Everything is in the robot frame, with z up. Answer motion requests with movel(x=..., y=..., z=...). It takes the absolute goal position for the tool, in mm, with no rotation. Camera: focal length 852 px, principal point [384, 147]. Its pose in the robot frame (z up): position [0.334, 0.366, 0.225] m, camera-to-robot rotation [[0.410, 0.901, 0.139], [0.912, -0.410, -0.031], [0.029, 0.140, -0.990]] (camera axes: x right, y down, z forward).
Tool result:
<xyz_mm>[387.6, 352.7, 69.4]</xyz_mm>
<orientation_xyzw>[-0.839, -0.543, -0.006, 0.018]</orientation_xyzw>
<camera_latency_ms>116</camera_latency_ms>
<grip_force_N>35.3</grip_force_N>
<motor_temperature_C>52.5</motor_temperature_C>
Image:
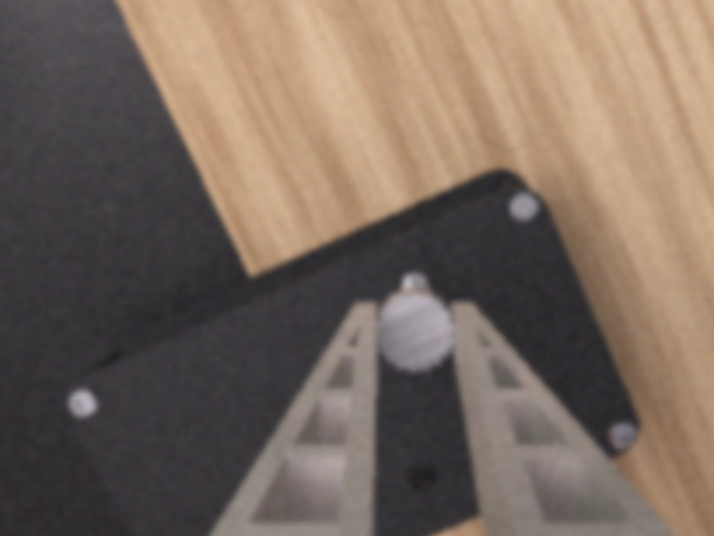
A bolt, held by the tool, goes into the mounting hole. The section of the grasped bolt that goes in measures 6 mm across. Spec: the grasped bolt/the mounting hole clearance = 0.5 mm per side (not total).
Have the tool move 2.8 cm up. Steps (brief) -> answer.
Now at [387.6, 352.7, 69.4]
Move by [0.0, 0.0, 28.0]
x: 387.6 + 0.0 = 387.6
y: 352.7 + 0.0 = 352.7
z: 69.4 + 28.0 = 97.4
Answer: movel(x=387.6, y=352.7, z=97.4)

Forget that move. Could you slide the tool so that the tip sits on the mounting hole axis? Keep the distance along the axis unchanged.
movel(x=434.0, y=334.4, z=69.4)
